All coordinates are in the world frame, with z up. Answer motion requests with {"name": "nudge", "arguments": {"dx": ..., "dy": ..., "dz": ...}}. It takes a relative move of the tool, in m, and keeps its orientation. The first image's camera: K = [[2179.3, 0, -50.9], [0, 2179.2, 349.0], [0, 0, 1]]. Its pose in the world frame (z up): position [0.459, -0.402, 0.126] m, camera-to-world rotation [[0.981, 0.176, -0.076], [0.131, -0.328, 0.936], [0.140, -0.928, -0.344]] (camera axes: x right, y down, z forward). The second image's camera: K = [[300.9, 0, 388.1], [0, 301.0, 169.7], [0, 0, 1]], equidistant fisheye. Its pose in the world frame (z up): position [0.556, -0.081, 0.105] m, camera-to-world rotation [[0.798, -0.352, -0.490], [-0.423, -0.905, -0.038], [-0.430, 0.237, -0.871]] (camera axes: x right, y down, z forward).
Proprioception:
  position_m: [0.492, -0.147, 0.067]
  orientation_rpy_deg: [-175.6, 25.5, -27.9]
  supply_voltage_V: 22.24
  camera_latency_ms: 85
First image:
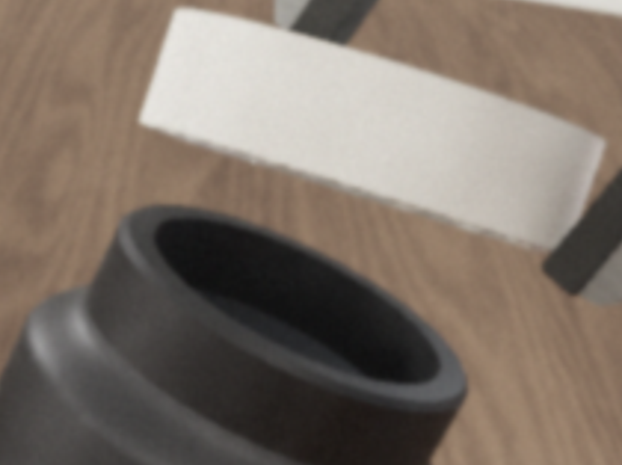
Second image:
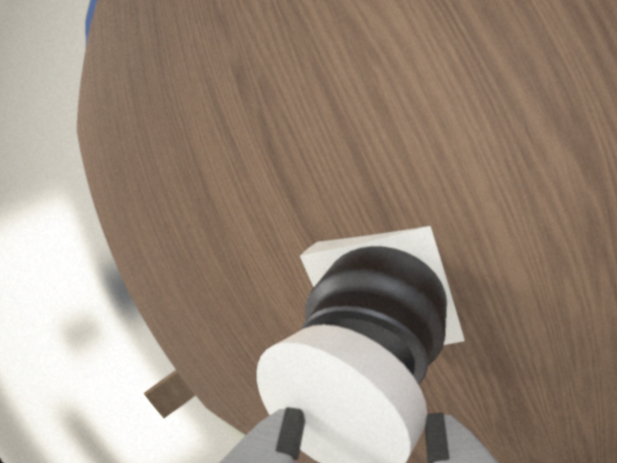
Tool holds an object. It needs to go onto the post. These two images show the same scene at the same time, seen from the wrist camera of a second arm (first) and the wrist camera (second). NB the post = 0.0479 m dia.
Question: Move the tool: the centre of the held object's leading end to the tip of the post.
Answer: {"name": "nudge", "arguments": {"dx": -0.003, "dy": 0.002, "dz": -0.015}}

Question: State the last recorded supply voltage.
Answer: 22.24 V
